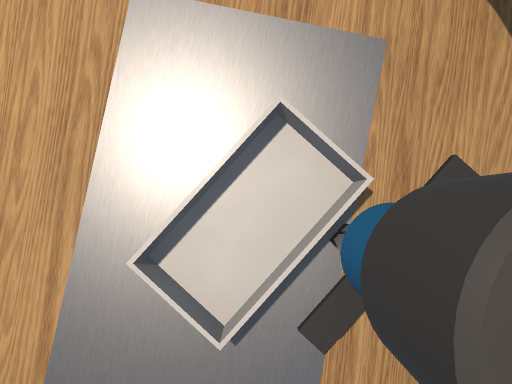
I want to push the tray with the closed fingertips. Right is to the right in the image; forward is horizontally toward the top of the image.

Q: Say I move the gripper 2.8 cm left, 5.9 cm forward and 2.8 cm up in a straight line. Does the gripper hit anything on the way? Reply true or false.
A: true
